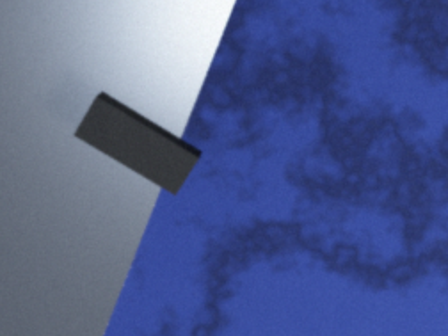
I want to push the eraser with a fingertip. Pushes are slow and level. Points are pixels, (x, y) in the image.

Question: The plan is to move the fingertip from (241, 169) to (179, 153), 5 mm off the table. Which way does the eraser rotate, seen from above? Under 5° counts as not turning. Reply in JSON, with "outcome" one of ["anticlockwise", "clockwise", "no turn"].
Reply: {"outcome": "no turn"}
